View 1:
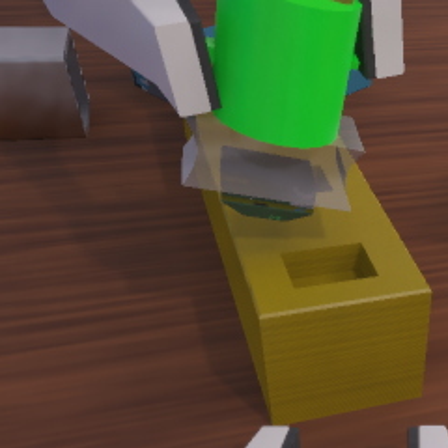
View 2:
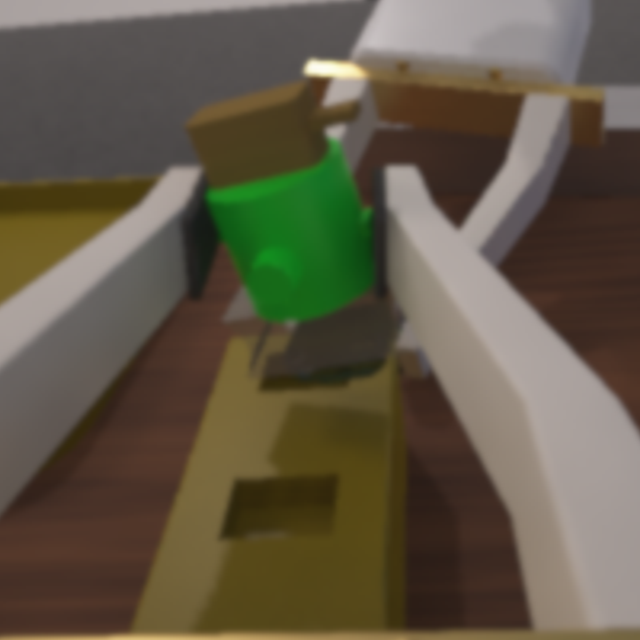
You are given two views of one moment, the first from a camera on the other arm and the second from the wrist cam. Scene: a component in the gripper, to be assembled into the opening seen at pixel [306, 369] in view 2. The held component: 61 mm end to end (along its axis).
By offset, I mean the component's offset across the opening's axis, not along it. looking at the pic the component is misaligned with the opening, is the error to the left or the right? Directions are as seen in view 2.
to the right
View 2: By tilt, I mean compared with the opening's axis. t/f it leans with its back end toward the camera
false
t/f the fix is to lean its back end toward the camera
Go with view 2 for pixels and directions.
true
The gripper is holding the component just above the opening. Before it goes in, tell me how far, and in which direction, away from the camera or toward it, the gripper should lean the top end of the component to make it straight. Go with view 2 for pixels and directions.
3 degrees, toward the camera
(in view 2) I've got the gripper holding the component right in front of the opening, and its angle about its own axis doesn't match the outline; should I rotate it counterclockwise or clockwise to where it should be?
Rotate it 8° counterclockwise.
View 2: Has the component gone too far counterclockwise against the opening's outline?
No
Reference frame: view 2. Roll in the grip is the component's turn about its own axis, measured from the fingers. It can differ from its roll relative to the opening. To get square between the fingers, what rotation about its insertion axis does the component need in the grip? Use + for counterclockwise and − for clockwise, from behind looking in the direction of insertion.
11°
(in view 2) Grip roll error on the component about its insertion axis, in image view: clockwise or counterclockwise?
clockwise
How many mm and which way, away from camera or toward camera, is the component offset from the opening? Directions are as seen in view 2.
14.5 mm toward the camera.
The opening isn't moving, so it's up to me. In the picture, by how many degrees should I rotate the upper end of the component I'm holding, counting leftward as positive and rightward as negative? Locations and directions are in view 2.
-12°
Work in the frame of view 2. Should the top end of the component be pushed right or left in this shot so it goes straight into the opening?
Right.
